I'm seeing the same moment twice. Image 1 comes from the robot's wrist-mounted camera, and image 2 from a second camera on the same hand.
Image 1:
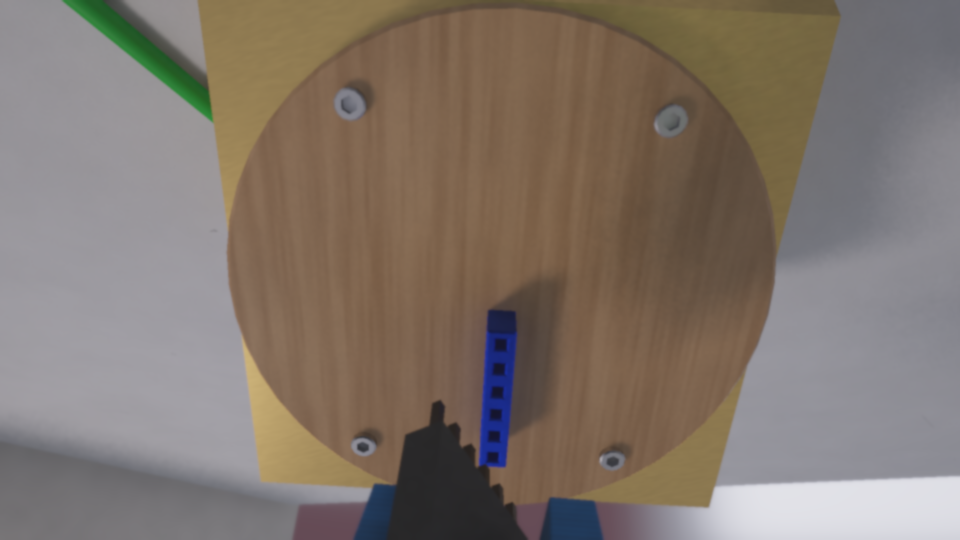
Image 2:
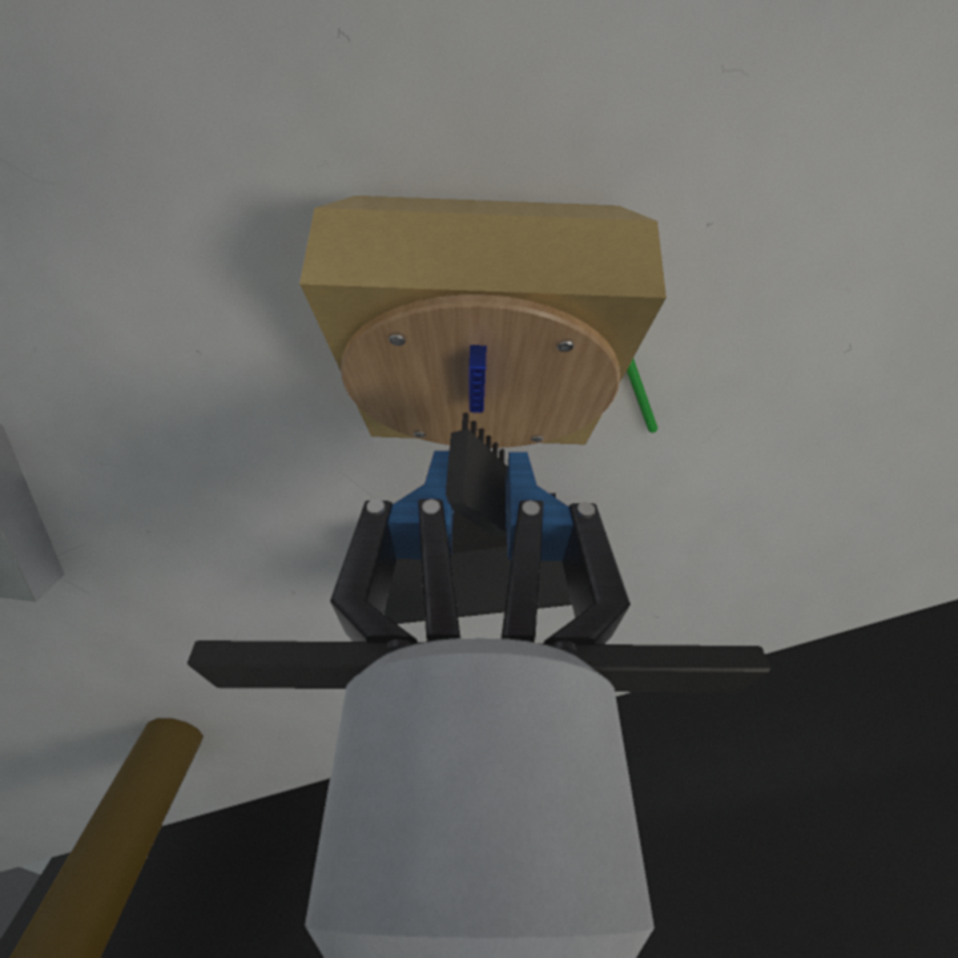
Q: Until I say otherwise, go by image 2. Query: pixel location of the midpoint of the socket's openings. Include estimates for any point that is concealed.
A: (476, 392)
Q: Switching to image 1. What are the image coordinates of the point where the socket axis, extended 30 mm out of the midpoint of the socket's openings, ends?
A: (496, 534)
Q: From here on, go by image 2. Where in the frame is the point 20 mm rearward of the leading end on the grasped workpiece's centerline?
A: (482, 488)
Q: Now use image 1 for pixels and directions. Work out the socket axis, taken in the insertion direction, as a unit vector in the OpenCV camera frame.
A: [0.03, -0.39, 0.92]
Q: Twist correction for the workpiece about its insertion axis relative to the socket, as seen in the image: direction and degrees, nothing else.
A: clockwise 30°
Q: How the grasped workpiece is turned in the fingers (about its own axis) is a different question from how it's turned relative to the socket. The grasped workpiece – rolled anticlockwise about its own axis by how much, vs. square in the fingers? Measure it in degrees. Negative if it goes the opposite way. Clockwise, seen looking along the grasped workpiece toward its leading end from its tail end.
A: 30
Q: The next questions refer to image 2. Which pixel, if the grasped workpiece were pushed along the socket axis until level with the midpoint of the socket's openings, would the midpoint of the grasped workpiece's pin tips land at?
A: (486, 393)
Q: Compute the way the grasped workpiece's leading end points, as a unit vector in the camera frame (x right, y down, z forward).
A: [0.05, -0.90, 0.42]
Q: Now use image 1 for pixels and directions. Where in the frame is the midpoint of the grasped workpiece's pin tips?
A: (476, 457)
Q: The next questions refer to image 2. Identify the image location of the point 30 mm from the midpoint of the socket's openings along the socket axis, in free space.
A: (473, 475)
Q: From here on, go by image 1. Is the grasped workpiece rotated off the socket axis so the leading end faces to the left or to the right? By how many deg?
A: 1° left
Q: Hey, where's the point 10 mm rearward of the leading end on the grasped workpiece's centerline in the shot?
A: (475, 509)
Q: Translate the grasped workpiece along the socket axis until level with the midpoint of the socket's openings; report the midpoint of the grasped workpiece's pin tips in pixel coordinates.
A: (479, 402)
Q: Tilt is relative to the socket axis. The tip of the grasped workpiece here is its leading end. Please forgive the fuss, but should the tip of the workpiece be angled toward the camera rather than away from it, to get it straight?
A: No
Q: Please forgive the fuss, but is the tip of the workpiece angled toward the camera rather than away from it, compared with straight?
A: Yes
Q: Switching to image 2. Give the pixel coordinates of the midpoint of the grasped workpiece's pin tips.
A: (485, 432)
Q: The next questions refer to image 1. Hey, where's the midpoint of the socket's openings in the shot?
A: (496, 403)
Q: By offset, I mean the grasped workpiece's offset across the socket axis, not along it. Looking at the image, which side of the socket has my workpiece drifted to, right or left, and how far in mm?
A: Left, 3.3 mm
